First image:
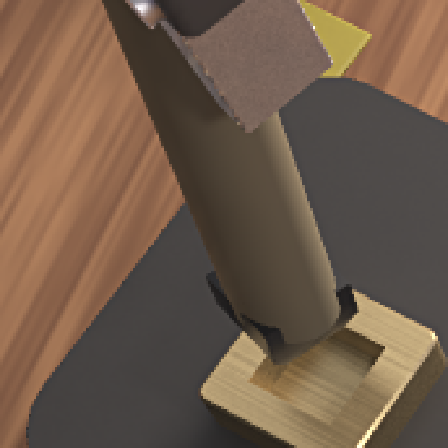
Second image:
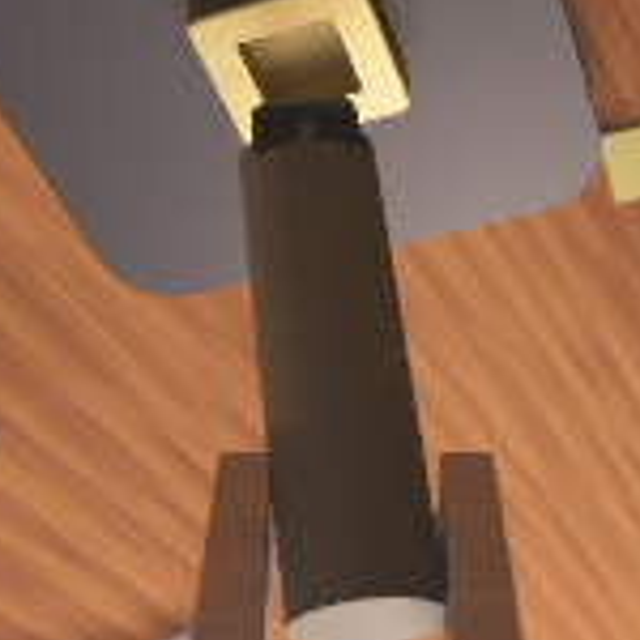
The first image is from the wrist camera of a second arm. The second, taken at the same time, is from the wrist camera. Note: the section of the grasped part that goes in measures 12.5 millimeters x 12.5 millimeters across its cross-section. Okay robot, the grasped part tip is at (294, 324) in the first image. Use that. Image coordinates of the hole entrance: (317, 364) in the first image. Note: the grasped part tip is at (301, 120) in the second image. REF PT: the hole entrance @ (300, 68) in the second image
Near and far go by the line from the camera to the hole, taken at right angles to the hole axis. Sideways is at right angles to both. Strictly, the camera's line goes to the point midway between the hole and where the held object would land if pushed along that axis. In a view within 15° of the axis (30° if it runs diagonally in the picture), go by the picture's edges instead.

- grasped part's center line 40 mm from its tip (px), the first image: (207, 96)
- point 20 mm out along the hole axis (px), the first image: (272, 285)
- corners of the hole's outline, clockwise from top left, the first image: (304, 304), (386, 347), (330, 425), (247, 381)
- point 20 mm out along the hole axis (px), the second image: (301, 174)
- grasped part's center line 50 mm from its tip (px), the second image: (349, 481)
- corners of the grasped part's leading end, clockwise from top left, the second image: (264, 99), (337, 92), (337, 141), (267, 147)
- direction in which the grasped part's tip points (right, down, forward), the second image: [-0.11, -0.87, 0.48]
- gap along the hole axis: 10.2 mm
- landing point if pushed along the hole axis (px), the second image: (301, 68)
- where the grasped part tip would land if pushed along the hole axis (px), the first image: (317, 363)
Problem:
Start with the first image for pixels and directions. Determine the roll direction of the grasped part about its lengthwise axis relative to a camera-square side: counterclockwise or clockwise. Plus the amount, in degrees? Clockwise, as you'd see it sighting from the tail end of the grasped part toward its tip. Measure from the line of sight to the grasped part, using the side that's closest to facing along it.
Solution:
counterclockwise, 19.1°
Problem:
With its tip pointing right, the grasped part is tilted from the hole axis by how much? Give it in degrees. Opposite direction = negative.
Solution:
-5.7
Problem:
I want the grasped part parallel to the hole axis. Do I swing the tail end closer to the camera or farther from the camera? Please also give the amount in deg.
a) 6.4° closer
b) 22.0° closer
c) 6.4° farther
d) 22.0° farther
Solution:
a
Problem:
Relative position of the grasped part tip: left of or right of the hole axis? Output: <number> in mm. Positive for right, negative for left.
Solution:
0.0
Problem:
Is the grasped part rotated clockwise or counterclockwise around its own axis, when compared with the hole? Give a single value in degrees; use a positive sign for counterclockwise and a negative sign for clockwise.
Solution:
-18.0
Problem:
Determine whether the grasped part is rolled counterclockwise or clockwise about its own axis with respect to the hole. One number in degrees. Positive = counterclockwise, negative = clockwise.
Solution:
-18.0
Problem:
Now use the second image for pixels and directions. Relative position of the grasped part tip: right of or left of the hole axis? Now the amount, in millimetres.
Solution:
right, 0.1 mm
